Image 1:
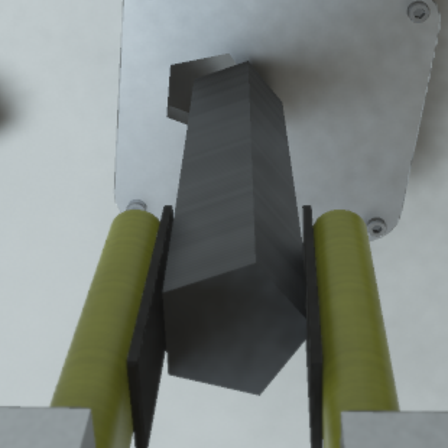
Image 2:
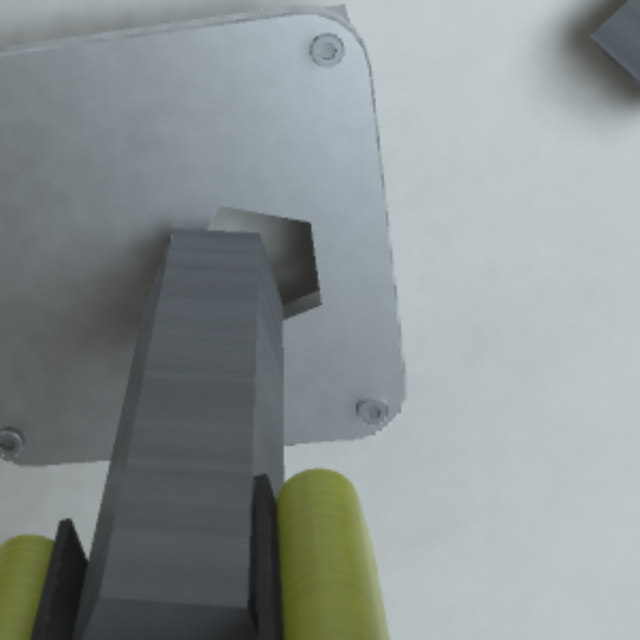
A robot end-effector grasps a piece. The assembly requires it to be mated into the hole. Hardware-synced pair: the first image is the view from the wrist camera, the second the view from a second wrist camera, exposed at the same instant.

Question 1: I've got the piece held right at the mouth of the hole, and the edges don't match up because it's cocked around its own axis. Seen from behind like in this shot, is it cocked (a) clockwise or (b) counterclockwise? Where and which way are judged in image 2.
b
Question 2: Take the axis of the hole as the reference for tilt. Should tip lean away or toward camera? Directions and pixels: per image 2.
away
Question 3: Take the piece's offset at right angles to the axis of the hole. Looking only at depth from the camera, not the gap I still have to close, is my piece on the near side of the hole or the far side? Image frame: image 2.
It's on the far side.
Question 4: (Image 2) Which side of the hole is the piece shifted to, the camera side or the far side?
The far side, 1 mm.
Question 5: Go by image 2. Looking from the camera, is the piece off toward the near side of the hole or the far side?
Far side
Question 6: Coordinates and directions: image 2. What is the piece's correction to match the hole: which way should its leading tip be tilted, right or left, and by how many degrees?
Right, 2 degrees
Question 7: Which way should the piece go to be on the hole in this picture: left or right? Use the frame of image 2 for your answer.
right
